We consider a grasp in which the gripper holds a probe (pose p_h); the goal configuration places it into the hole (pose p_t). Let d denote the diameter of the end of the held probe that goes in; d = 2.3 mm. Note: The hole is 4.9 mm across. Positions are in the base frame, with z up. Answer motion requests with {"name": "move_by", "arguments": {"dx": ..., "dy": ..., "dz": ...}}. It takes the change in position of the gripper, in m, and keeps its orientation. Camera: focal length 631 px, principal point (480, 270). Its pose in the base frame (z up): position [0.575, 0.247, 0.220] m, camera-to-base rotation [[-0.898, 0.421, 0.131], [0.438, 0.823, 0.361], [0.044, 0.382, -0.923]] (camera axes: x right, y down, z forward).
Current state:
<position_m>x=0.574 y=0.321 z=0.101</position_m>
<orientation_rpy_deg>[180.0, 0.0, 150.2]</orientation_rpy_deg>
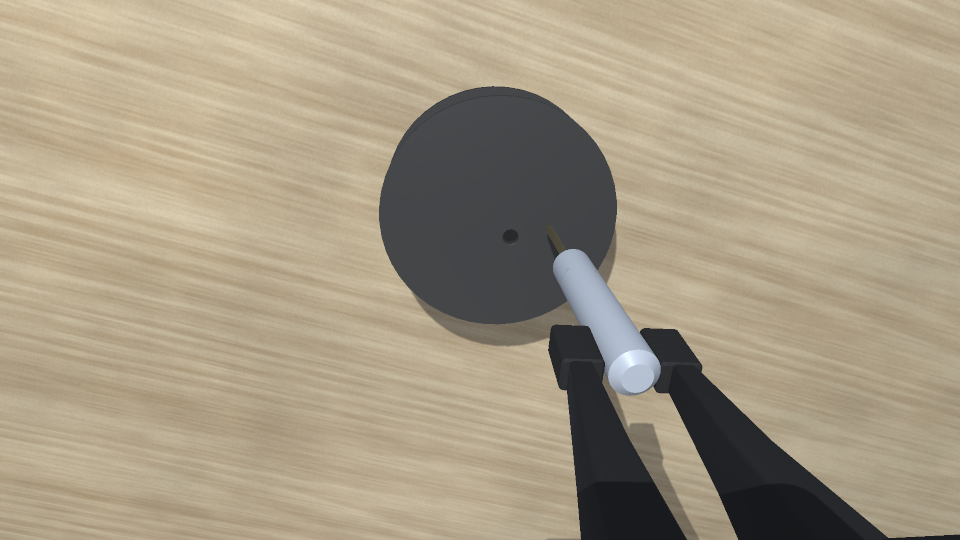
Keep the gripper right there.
{"name": "move_by", "arguments": {"dx": 0.000, "dy": 0.000, "dz": 0.000}}
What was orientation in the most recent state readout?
[180.0, 0.0, 150.2]
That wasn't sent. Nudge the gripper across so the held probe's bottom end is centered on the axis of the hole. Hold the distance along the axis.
{"name": "move_by", "arguments": {"dx": 0.012, "dy": -0.001, "dz": 0.000}}
